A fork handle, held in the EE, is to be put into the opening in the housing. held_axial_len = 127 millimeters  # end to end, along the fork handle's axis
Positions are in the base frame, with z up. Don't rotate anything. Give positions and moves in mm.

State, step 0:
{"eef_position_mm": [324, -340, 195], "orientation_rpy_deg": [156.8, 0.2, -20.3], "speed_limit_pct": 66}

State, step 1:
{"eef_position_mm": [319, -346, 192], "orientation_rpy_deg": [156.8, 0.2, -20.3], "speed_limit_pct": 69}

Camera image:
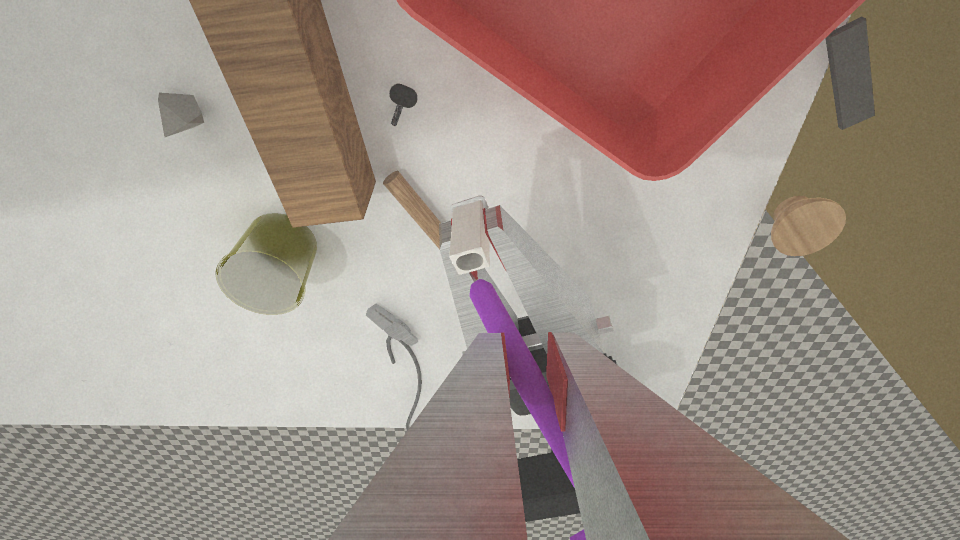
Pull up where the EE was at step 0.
[324, -340, 195]

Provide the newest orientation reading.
[156.8, 0.2, -20.3]

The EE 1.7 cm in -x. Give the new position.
[302, -346, 192]
